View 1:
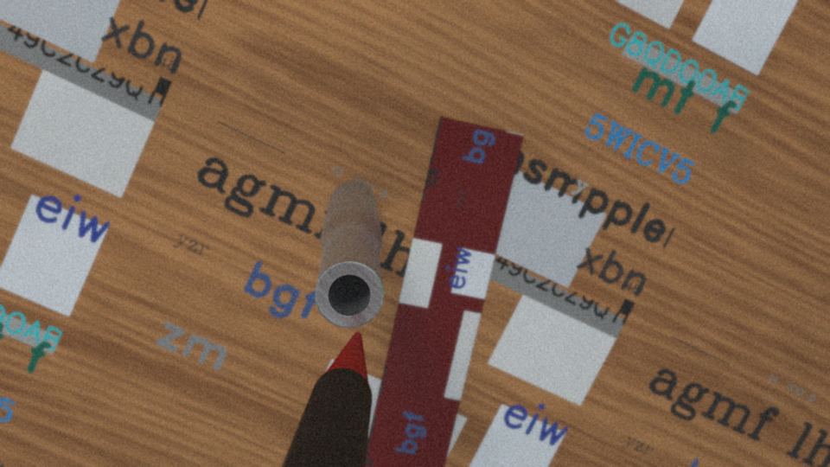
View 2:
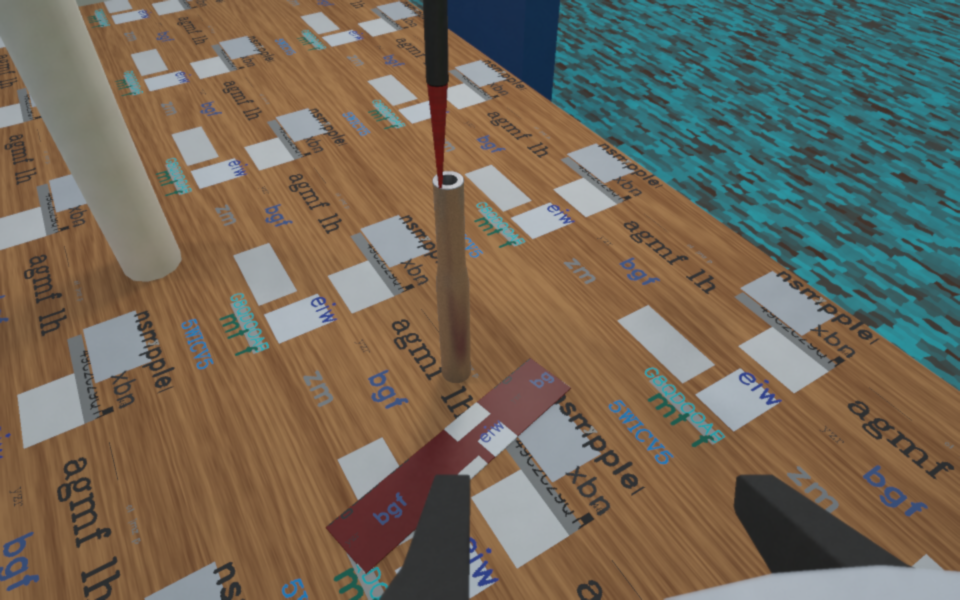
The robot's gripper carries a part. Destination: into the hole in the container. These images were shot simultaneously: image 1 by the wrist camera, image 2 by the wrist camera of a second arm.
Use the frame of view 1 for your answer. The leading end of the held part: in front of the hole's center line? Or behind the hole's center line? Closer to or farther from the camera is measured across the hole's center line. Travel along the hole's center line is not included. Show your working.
View 1: tip at (357, 335), hole at (349, 295)
View 2: tip at (440, 187), hole at (448, 179)
Let g be the gap along the axis, d the offset away from view 1's camera, and s the offset to the right in view 1
s ≈ 2.2 mm
In view 1 it looks 9.7 mm out along the axis: 0.25 g + 0.97 d - 0.02 s = 9.7
In view 2 it looks -3.7 mm out along the axis: 0.82 g - 0.45 d - 0.35 s = -3.7
Solving: g = 1.7 mm, d = 9.6 mm
=> behind
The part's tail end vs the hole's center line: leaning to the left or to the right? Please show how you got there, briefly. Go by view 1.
Tip at (357, 335)
50 mm back along its center line: (343, 390)
If it were straight, that would be at (357, 417)
The difference has a component of 14.4 px to the left
At about 5.57 px/mm, that's 14.4 / 5.57 = 2.6 mm
Its tail end leans asin(2.6 / 50) = 3° that way, so its tip points to the right
=> left
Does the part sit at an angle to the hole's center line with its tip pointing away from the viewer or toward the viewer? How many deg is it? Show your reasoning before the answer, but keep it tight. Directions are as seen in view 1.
If it were straight, the part would be seen about 17° from end-on
It's seen about 12° from end-on
Its tail end leans 17 - 12 = 5° toward the viewer, so its tip points away from the viewer
=> away, 5 degrees
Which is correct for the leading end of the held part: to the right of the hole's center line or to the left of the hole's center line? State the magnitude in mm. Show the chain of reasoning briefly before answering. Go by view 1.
Tip at (357, 335), hole at (349, 295)
Gap along the axis ≈ 1.6 mm
Pushed straight in, it lands at (357, 333)
Its miss has a component of 8.9 px to the right
Scale that way ≈ 4.14 px/mm
Offset = 8.9 / 4.14 = 2.1 mm
=> right, 2.1 mm
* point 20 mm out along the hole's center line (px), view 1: (348, 318)
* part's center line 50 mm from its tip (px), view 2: (437, 91)
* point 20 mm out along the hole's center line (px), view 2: (446, 146)
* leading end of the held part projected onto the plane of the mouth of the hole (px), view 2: (440, 190)
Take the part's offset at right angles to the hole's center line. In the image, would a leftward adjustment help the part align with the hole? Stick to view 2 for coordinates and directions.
No
